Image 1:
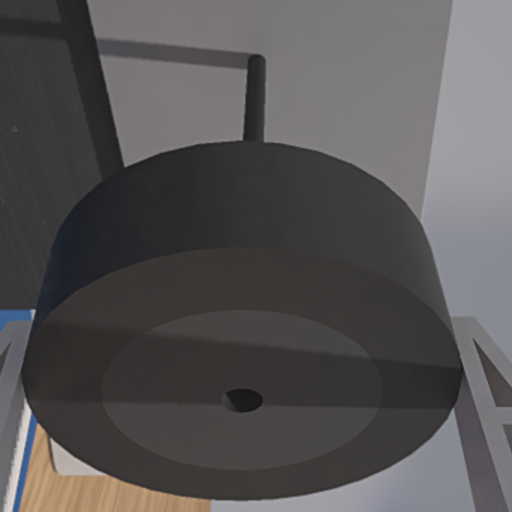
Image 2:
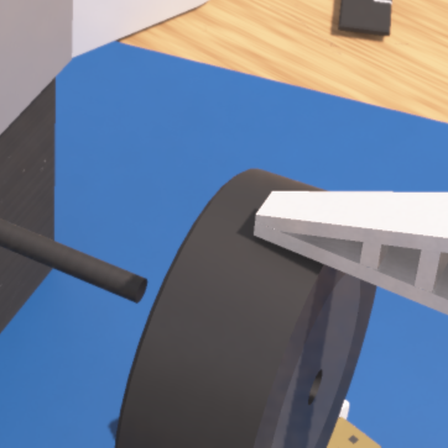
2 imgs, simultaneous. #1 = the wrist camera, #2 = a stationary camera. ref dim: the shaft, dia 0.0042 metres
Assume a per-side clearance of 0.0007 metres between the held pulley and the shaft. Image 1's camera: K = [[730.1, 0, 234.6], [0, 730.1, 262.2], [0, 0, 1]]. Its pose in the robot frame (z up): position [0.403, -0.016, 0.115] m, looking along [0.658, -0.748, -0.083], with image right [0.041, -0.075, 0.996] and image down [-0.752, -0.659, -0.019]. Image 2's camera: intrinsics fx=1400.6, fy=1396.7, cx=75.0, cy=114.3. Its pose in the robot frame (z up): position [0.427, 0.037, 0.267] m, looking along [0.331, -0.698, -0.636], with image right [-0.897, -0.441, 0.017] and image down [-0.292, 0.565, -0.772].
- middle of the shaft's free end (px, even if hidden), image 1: (248, 257)
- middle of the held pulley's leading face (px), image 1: (240, 291)
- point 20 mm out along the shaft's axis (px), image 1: (243, 355)
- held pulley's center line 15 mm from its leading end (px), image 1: (241, 375)
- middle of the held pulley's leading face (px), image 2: (197, 341)
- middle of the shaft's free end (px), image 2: (141, 290)
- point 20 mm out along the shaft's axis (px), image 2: (259, 339)
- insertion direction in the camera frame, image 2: [-0.87, -0.32, 0.37]
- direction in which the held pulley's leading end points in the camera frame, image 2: [-0.87, -0.28, 0.40]
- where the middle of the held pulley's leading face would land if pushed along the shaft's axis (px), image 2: (127, 312)
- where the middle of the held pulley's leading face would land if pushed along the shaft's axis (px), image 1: (243, 236)
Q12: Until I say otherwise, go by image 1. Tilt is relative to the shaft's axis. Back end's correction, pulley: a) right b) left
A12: b
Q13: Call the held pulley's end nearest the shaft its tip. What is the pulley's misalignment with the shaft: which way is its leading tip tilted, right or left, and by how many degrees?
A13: Left, 2.7 degrees
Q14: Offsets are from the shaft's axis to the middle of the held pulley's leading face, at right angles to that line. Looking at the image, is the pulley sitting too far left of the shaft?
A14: Yes
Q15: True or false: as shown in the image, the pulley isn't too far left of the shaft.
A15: False
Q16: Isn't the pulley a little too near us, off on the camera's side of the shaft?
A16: Yes
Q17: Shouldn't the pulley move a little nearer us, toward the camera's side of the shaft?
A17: No
